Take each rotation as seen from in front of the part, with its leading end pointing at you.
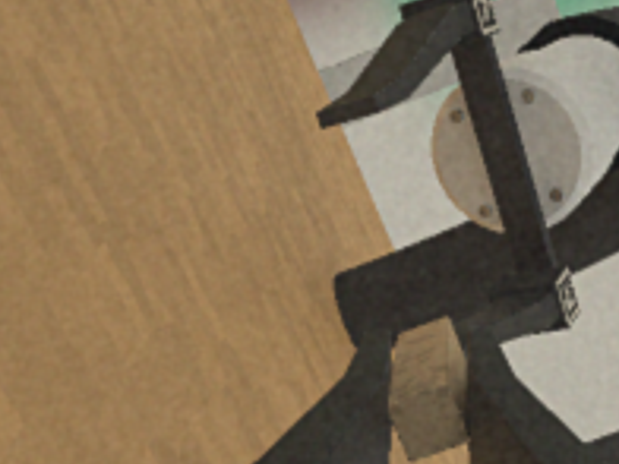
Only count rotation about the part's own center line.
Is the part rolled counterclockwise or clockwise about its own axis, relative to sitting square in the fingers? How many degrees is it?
Clockwise, 21.4°
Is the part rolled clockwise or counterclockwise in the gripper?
Clockwise
